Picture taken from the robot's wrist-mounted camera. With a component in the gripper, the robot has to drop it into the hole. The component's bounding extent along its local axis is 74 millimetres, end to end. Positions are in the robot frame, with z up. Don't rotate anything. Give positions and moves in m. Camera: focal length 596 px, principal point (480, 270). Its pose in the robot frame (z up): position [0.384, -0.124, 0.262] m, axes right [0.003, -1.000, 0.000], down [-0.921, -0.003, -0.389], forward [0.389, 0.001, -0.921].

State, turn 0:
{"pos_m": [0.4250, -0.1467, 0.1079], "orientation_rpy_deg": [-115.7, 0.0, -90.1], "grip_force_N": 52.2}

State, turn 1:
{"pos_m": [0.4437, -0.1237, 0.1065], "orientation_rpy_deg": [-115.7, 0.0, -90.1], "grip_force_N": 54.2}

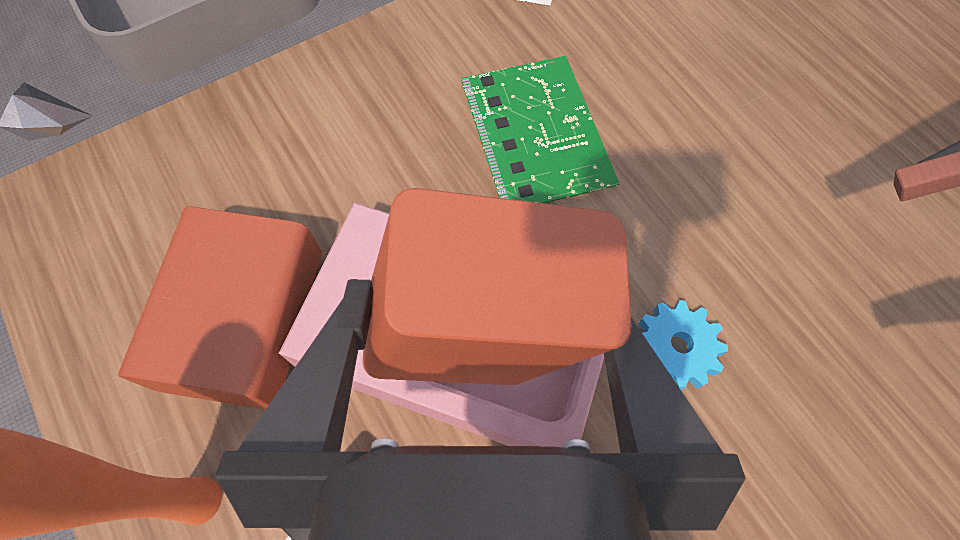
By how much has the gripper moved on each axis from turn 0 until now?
[0.0187, 0.0230, -0.0014]
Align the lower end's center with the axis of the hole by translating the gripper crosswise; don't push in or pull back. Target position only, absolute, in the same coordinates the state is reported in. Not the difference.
[0.4466, -0.1438, 0.1065]
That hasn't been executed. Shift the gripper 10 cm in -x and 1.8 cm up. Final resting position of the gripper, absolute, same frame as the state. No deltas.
[0.3437, -0.1237, 0.1245]
